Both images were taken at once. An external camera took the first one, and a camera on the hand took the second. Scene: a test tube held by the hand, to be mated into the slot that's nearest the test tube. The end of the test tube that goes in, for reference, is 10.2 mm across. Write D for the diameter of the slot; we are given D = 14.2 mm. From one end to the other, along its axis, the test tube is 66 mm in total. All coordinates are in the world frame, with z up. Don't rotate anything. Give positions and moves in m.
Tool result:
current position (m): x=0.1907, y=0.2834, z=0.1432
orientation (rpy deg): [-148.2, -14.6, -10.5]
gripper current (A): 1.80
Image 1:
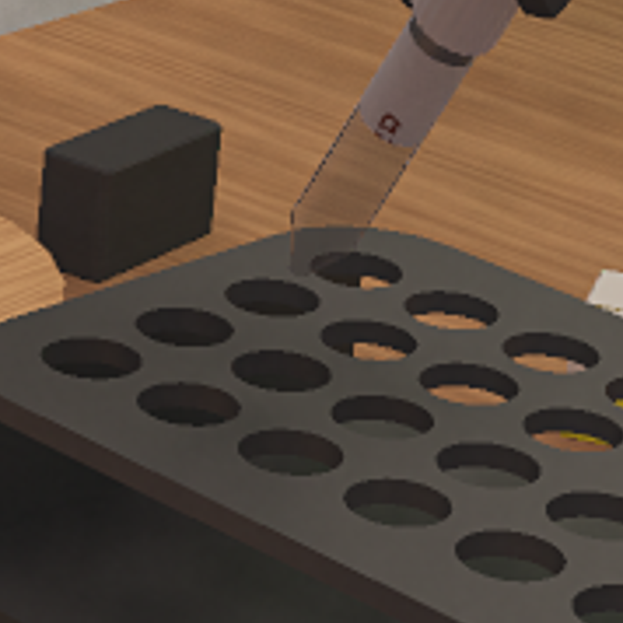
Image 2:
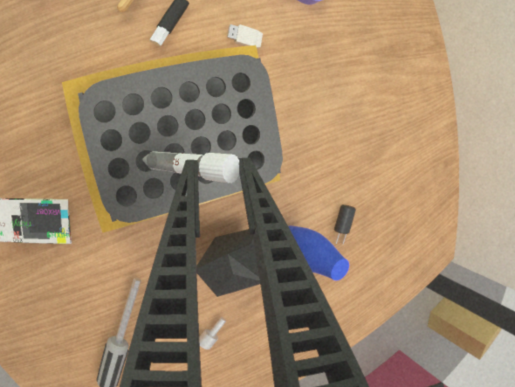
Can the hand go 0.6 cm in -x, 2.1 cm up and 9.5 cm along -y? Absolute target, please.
x=0.1847, y=0.1884, z=0.1642
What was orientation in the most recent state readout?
[-148.2, -14.6, -10.5]
